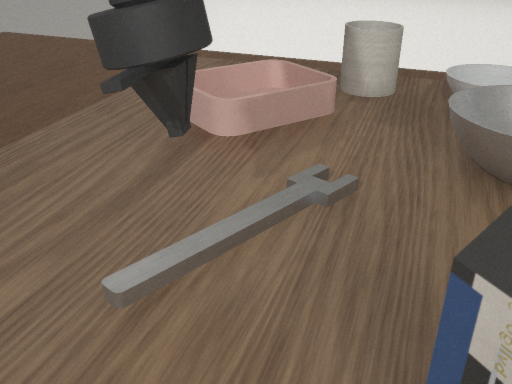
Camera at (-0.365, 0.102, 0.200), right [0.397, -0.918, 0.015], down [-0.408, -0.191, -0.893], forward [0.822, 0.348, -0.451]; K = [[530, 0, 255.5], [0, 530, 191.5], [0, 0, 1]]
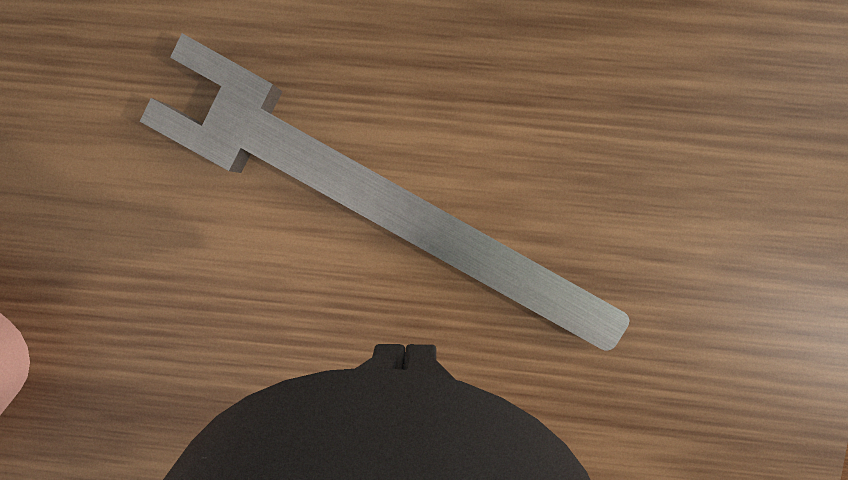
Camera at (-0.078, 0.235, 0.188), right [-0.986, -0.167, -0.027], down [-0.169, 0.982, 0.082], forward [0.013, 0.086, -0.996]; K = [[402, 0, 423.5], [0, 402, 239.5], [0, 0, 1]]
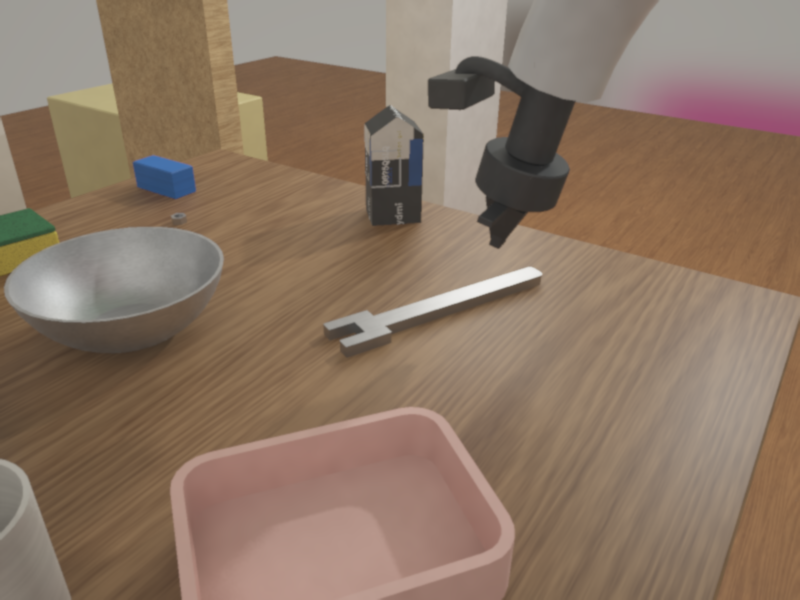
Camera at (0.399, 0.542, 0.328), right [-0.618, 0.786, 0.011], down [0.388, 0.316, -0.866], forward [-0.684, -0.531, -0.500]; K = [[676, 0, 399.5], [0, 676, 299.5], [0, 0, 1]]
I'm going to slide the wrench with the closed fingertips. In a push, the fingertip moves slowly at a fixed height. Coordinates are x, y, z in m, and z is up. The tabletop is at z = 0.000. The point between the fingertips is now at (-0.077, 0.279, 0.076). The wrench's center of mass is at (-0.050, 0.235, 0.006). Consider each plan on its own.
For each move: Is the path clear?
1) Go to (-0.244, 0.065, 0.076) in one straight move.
No.
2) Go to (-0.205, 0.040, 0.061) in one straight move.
No.
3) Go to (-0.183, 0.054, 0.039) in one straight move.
No.
